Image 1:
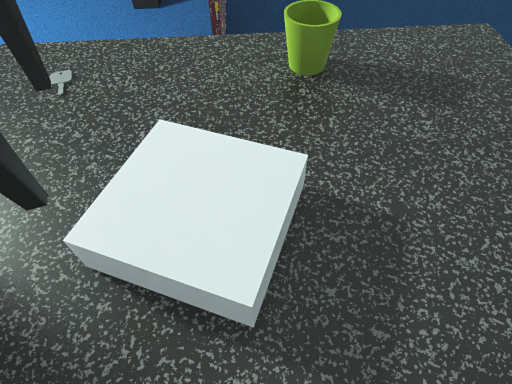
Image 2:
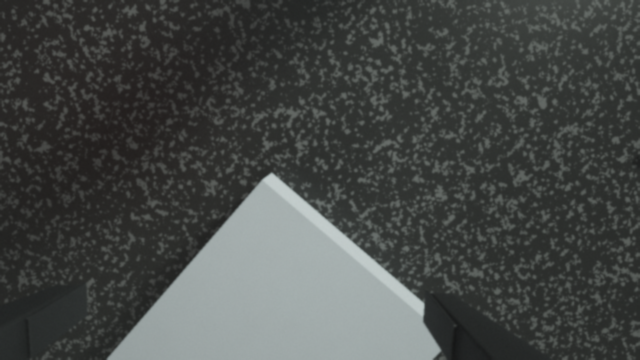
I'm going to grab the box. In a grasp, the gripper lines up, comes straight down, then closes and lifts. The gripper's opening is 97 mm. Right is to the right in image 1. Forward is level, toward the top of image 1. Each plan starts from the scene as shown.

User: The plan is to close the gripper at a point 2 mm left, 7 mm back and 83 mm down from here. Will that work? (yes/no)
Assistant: no

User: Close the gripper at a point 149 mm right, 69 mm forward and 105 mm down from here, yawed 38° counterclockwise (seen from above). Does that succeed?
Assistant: No.
